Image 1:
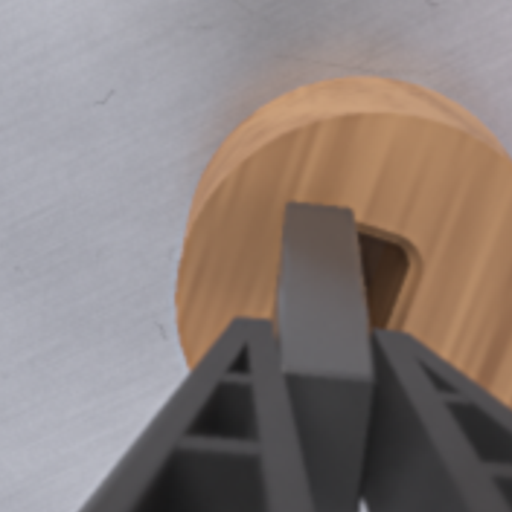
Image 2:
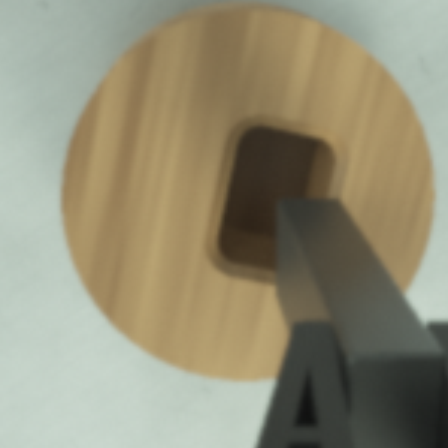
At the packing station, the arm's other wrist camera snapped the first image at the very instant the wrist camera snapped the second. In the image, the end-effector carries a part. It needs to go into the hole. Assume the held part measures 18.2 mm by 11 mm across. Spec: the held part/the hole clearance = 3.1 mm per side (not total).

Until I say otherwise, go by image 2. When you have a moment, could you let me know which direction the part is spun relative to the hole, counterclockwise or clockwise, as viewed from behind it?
Counterclockwise
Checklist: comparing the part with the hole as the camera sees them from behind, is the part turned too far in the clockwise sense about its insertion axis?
No
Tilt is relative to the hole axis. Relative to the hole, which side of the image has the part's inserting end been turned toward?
Left
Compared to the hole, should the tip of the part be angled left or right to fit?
Right.
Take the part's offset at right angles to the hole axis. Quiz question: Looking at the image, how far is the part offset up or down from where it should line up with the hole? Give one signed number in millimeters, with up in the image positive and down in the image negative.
-7.8 mm
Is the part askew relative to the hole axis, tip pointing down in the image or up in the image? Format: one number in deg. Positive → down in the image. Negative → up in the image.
-1
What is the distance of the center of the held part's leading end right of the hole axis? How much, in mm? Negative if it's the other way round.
5.6
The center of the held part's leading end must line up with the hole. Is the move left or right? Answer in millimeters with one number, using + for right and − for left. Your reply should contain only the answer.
-5.6
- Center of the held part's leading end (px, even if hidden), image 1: (313, 258)
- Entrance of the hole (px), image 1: (342, 305)
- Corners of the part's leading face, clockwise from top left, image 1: (288, 203), (351, 210), (338, 311), (277, 305)
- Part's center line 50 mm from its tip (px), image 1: (315, 364)
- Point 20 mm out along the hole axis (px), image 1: (349, 349)
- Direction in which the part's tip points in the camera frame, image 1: [0.06, -0.28, 0.96]
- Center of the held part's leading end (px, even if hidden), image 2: (308, 249)
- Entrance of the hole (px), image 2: (276, 203)
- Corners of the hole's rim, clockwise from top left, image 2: (242, 122), (342, 143), (308, 281), (211, 261)
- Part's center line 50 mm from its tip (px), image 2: (354, 347)
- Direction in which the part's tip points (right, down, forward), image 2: [-0.06, -0.40, 0.91]
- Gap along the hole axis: 0.9 mm
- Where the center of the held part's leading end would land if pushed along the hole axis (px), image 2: (307, 248)
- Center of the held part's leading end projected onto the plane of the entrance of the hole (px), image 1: (313, 256)
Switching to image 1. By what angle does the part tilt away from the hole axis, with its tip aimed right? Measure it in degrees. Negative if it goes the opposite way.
1
